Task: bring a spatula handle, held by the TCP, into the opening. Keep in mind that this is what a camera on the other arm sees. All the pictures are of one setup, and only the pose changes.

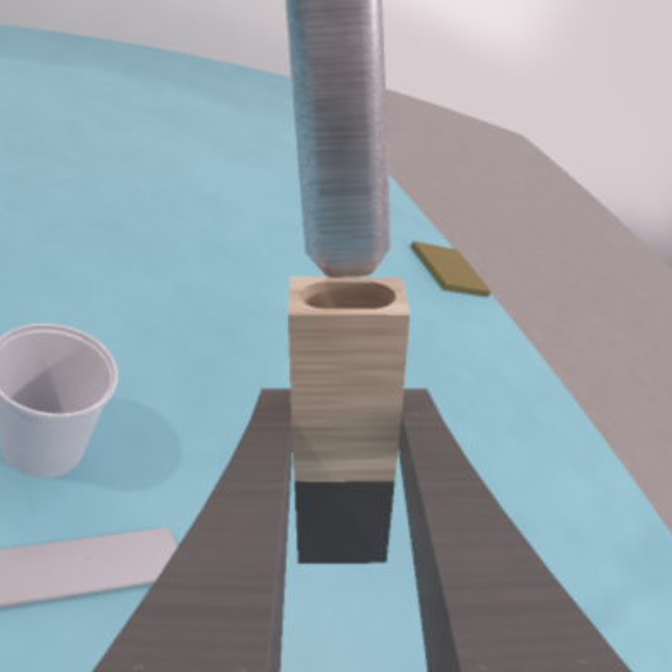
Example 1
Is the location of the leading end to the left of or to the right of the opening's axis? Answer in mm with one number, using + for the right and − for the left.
0.1
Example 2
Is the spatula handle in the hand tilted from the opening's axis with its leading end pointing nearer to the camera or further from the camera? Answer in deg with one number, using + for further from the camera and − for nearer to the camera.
-4
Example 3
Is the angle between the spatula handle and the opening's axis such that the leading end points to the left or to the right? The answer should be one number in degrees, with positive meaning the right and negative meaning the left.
4

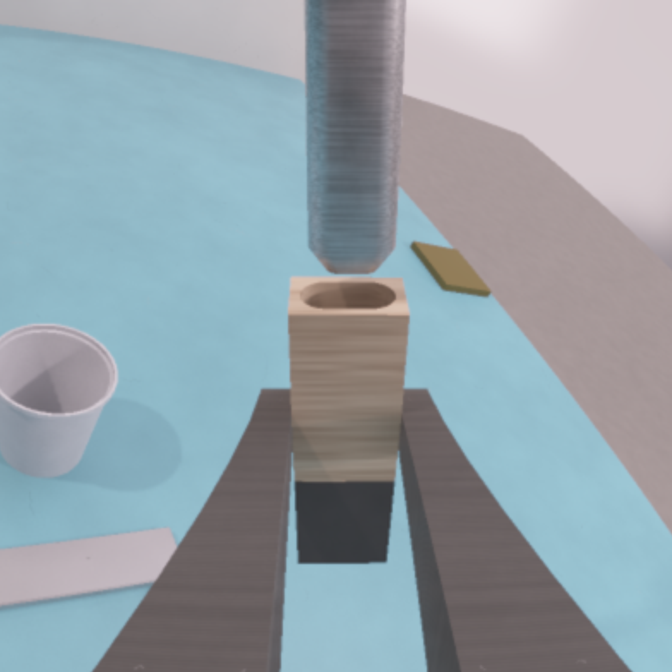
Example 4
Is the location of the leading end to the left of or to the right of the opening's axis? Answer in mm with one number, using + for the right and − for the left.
0.5
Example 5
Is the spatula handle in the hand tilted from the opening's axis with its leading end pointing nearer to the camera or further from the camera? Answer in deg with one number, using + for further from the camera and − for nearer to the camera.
0
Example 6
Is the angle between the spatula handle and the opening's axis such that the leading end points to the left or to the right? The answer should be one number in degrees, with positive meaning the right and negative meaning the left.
0

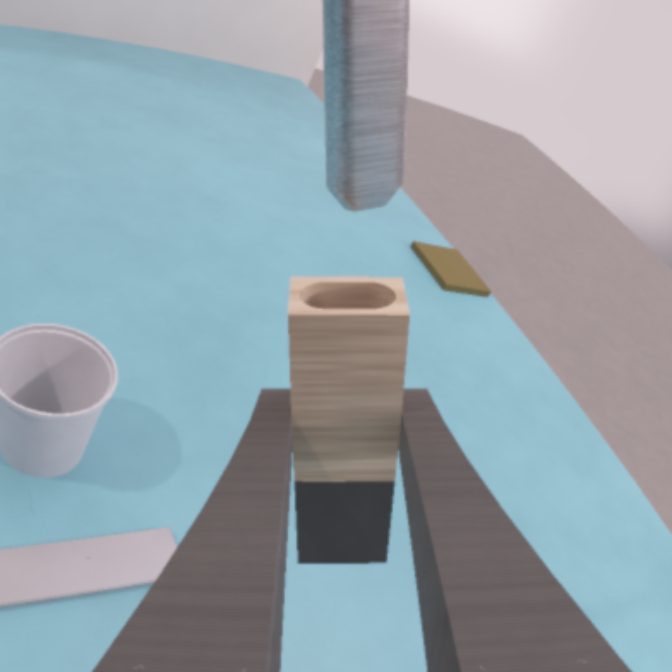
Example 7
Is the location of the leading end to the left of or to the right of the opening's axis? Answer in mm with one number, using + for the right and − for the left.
2.5
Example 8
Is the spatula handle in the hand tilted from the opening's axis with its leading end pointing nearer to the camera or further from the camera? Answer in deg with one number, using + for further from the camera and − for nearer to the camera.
5
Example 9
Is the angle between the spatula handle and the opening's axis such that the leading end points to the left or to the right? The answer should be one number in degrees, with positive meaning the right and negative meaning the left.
1
